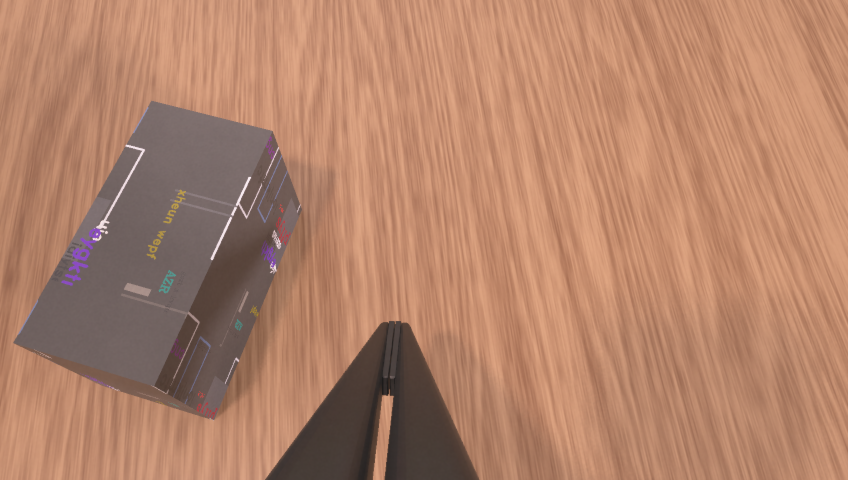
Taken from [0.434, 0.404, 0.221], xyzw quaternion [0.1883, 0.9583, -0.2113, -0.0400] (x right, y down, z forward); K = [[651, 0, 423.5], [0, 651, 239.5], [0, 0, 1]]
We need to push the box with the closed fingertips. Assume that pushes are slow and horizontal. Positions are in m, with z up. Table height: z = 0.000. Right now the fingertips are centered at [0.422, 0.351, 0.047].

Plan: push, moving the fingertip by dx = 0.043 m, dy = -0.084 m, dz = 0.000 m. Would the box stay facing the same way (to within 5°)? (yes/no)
no
